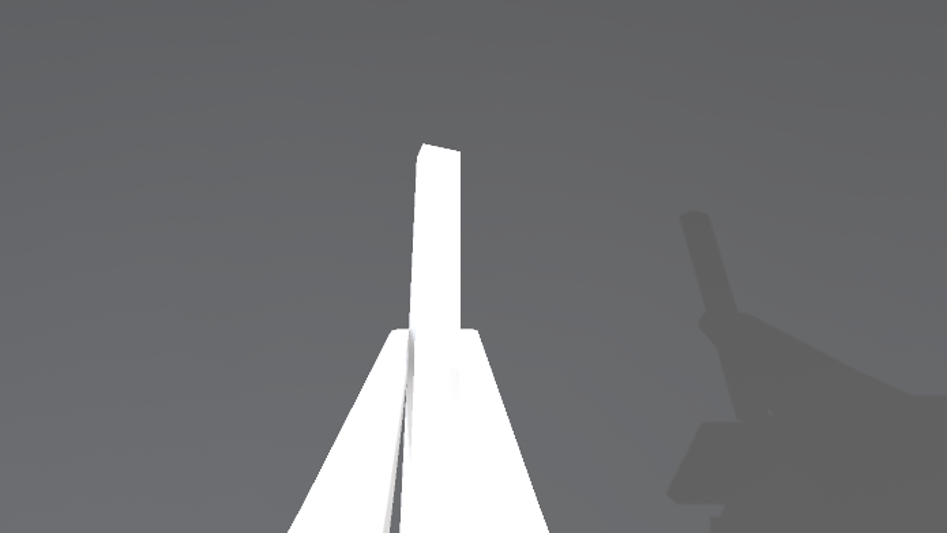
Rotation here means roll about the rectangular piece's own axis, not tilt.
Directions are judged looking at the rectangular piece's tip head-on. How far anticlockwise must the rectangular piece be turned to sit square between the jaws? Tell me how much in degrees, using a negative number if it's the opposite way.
-19
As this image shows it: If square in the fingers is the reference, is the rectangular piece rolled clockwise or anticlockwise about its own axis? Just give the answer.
Clockwise
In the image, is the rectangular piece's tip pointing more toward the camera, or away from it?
Away
